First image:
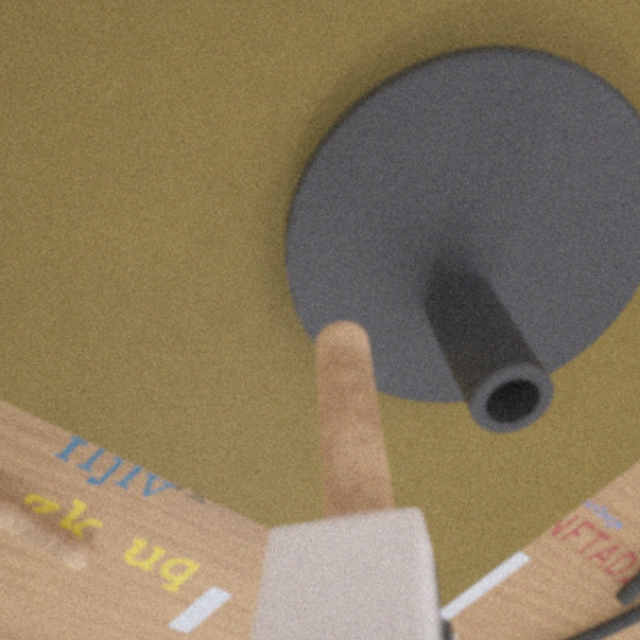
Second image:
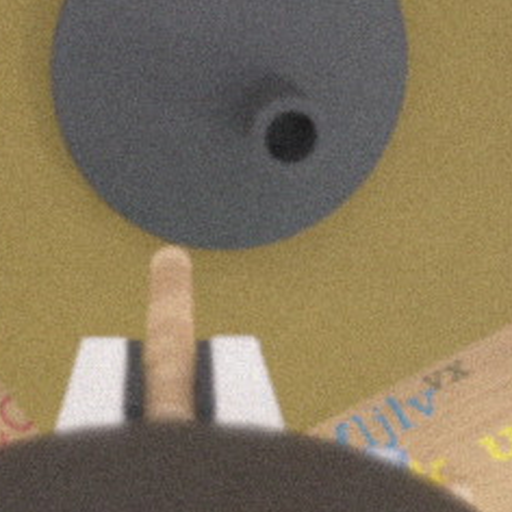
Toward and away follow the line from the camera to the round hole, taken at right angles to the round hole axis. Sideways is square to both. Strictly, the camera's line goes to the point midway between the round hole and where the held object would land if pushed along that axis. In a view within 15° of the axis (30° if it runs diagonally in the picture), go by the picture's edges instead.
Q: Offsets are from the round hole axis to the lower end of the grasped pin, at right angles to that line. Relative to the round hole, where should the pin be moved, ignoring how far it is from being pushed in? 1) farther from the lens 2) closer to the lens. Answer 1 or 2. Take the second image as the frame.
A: 2
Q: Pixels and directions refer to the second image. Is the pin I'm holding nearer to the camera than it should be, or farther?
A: It's farther than it should be.
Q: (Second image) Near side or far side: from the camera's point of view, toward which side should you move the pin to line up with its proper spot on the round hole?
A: Near side
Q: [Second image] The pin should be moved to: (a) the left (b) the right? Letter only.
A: b
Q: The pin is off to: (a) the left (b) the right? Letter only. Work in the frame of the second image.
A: a
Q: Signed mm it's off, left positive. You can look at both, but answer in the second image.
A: 26.9 mm
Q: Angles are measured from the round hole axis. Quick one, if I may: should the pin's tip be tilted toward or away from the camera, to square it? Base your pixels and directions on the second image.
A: Away
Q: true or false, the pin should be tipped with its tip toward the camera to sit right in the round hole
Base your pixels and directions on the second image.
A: false
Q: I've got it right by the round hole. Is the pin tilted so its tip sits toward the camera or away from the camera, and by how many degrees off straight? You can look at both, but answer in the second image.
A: Tip toward the camera, 5°
